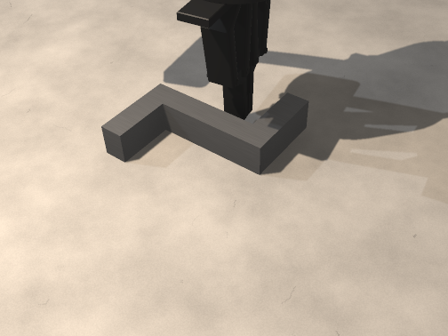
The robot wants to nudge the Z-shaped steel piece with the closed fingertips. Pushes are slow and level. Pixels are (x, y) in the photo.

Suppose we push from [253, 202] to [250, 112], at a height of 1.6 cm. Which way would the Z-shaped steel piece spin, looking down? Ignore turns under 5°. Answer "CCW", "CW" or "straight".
CCW

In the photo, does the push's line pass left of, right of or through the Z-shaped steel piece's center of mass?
Right of it

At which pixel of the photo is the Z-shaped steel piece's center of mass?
[207, 126]

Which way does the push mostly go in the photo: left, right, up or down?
up
